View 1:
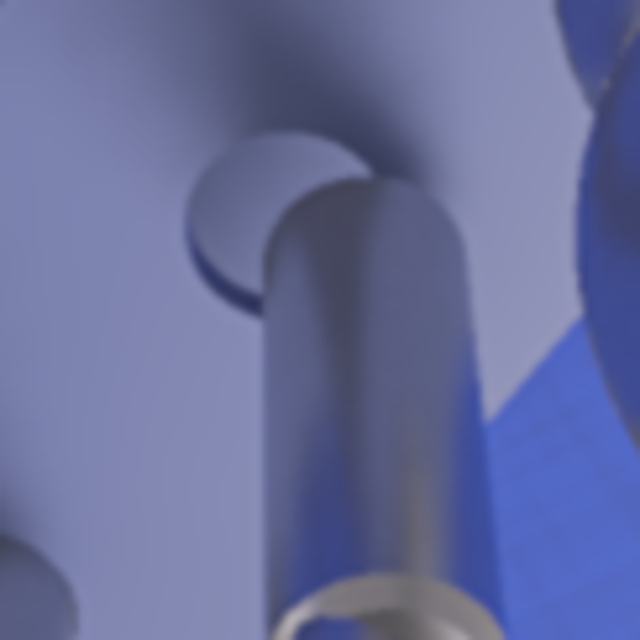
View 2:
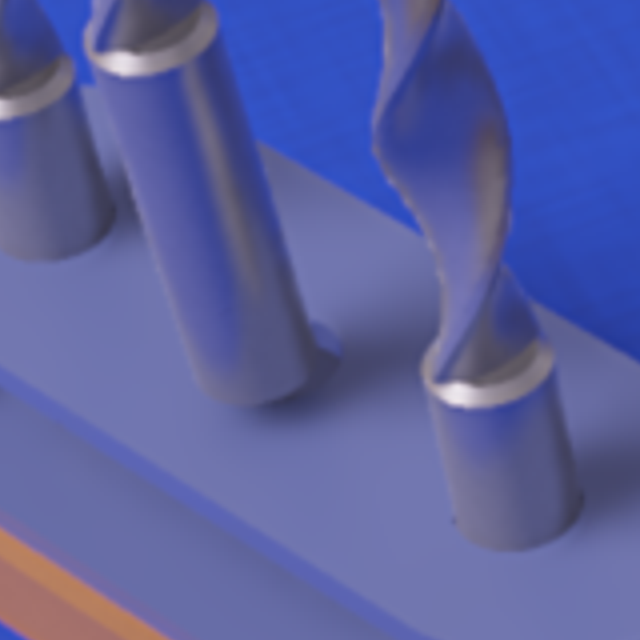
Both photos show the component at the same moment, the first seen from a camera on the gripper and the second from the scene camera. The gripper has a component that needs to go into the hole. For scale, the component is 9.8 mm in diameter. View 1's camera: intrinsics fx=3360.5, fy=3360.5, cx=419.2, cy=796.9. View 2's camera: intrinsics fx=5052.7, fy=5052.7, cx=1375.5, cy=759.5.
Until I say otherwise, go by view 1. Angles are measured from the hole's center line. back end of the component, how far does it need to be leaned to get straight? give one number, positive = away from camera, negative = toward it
-2°
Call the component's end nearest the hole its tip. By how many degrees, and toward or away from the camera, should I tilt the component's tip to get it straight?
2 degrees, away from the camera.
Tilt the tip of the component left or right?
Right
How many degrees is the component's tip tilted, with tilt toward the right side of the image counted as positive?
-2°
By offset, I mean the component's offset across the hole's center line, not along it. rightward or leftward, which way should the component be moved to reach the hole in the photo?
leftward
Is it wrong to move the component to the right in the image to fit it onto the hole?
Yes
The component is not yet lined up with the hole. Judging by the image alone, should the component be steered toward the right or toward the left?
Toward the left
